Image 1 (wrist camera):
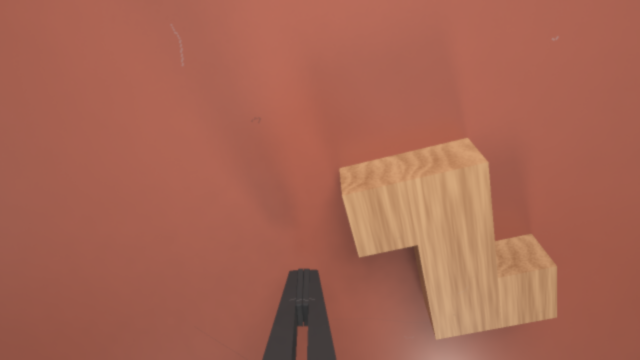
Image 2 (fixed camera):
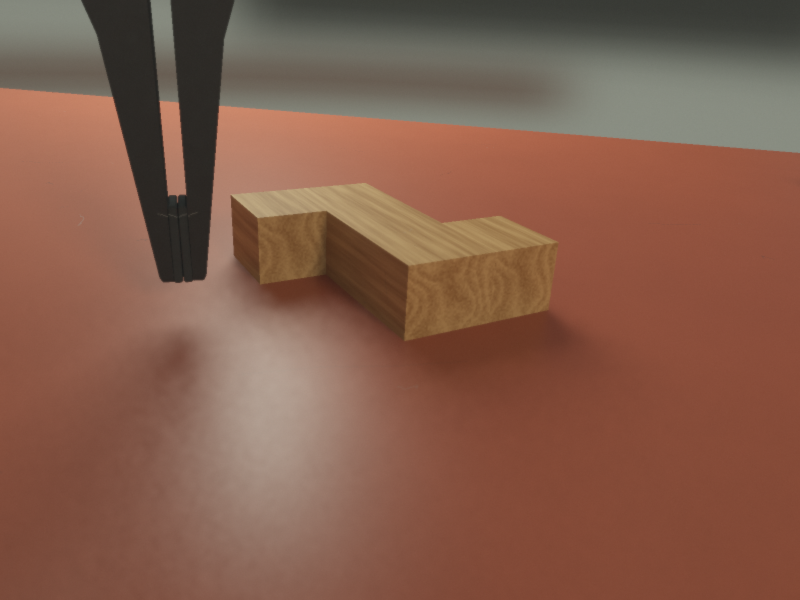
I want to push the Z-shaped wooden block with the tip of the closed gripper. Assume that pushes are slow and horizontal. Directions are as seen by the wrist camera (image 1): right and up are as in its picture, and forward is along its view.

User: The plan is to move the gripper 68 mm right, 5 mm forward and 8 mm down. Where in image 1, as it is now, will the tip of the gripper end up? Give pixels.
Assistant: [458, 294]

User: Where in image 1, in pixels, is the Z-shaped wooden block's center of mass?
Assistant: [450, 244]

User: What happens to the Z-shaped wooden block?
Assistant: It slides, and turns counterclockwise by about 25° (seen from above).

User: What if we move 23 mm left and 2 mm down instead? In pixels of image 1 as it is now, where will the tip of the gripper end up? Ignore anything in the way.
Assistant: [251, 284]

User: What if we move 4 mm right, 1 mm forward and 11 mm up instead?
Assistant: [313, 252]

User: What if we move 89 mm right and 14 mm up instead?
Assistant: [509, 245]

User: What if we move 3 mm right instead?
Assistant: [311, 278]
